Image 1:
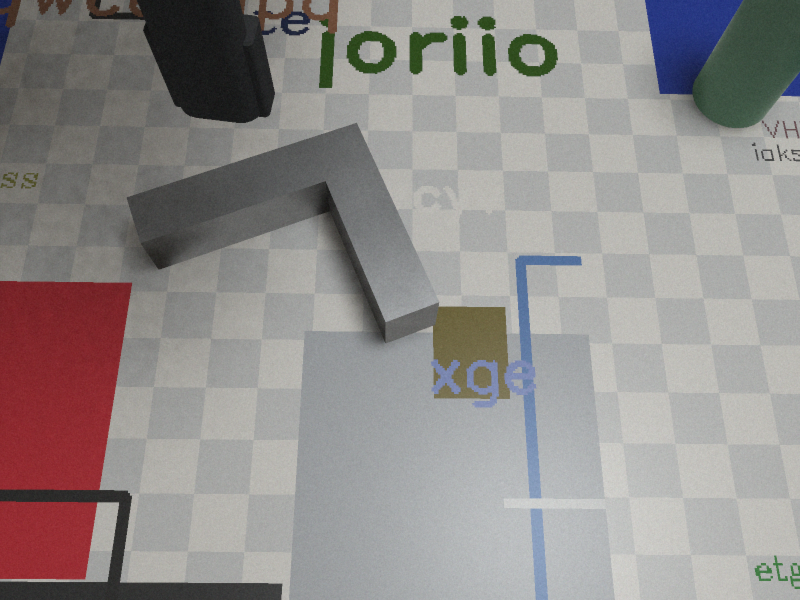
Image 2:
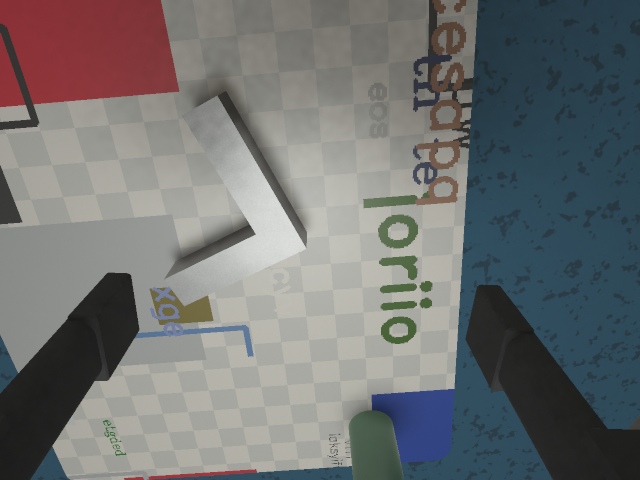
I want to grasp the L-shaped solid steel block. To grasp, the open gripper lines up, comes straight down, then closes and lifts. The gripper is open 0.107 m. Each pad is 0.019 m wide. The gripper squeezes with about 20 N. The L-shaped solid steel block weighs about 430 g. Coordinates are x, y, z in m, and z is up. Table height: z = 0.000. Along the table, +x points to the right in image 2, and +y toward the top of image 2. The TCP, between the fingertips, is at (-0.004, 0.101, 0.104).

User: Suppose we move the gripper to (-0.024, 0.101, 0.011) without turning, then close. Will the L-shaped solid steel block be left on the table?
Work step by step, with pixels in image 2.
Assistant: Open fingertips: (165, 203) and (373, 210)
Their height above the table: 0.011 m
Way in: clear.
The fingers overlap it by 0.011 m from their tips.
Width at the pads: 0.031 m
Once gripped, the pads press on it head-on.
Weight: about 430 g
Center of mass: (239, 214), 0.016 m horizontally from the middle of where it's gripped
The pads can hold that.
Answer: No
